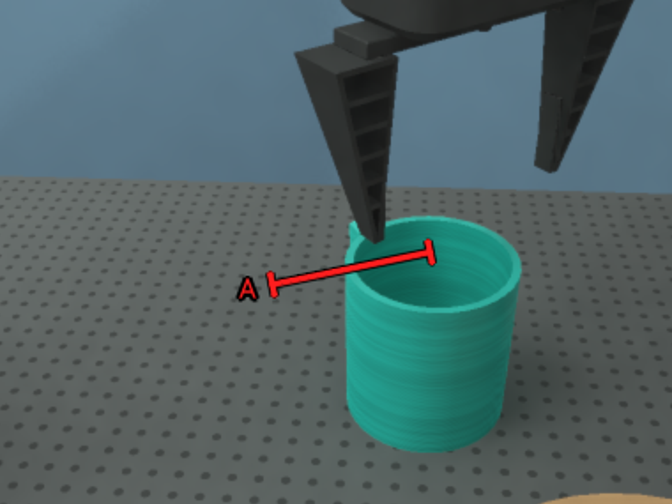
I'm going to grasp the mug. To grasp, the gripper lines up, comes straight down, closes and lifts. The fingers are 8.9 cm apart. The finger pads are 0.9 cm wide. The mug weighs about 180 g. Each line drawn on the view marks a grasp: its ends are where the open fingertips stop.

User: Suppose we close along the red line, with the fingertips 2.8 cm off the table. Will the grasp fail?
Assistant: Yes
